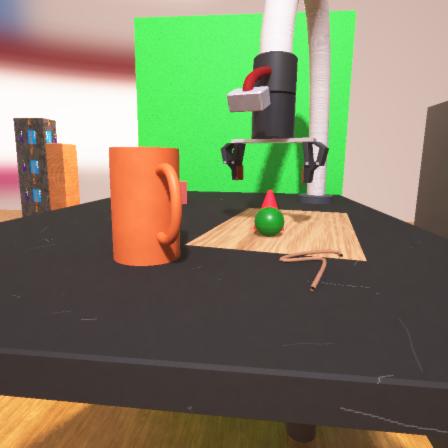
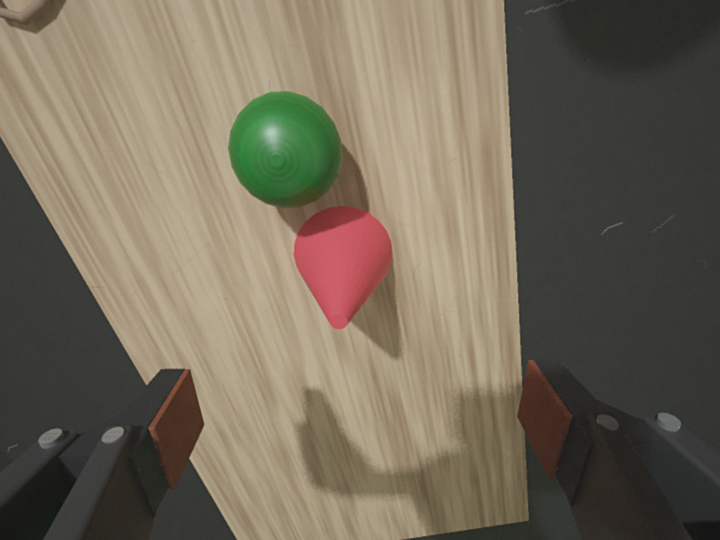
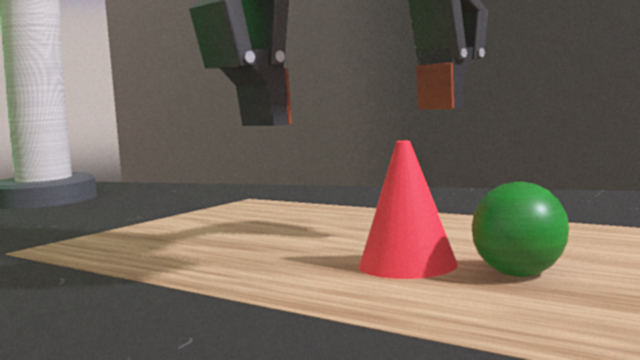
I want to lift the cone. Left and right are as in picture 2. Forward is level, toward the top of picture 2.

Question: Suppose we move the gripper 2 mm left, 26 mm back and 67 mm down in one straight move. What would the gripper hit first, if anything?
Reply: Nothing

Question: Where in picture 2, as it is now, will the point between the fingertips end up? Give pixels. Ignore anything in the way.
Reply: [354, 339]

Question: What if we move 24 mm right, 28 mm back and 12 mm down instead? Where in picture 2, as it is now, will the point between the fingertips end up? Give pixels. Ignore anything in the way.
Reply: [423, 425]

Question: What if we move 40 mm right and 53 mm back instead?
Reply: [464, 497]

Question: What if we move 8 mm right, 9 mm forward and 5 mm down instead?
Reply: [383, 361]

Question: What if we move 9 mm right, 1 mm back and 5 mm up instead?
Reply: [390, 405]

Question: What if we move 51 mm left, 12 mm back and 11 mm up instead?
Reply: [197, 450]

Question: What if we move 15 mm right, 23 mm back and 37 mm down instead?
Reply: [393, 373]

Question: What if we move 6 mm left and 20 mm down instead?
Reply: [344, 355]
